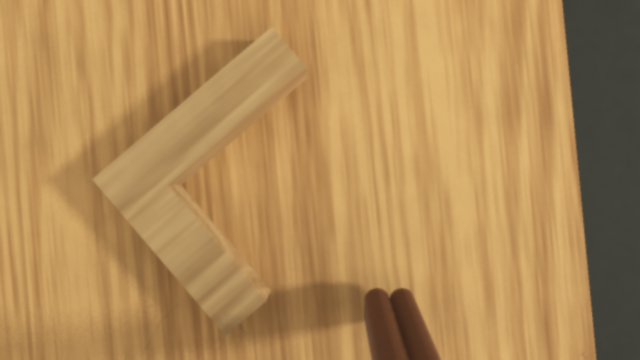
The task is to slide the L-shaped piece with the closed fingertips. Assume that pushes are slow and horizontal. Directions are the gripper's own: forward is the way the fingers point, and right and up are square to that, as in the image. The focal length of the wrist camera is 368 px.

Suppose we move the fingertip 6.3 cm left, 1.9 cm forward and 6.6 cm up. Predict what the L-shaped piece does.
It slides, and turns counterclockwise by about 30° (seen from above).

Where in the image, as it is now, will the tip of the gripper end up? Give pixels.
(194, 92)
